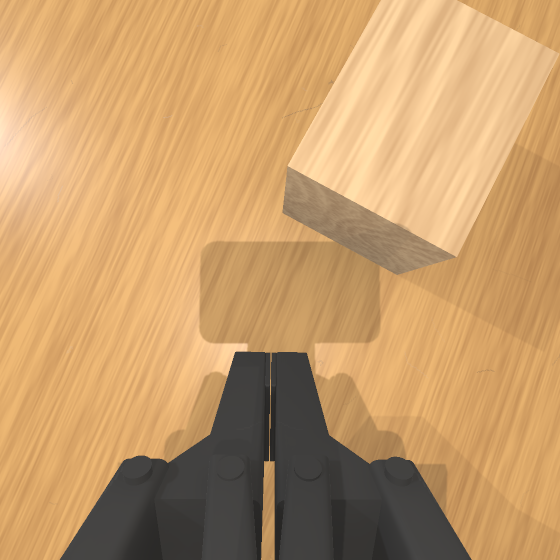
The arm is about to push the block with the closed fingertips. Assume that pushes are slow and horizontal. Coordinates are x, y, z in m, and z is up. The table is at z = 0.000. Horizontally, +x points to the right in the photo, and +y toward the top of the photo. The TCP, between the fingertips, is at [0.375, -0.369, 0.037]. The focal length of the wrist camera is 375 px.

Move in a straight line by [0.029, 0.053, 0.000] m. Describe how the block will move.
It slides along with almost no turn.

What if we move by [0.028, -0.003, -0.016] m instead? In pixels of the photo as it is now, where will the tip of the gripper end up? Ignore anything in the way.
[357, 388]
